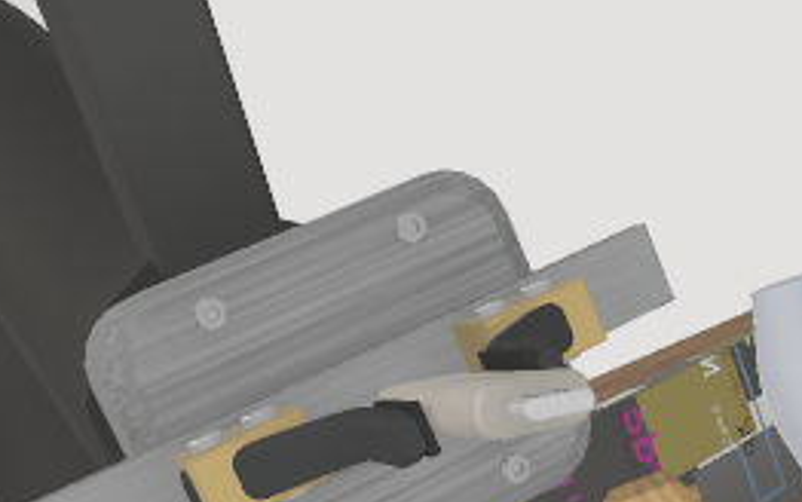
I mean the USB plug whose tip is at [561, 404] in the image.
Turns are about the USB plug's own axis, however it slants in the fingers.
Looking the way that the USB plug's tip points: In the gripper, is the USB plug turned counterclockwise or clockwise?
Counterclockwise
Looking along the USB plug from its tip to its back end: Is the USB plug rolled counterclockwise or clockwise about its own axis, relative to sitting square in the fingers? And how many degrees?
Clockwise, 15°
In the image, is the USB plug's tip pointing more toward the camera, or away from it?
Toward
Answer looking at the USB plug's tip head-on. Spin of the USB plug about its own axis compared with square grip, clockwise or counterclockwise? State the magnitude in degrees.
Clockwise, 15°
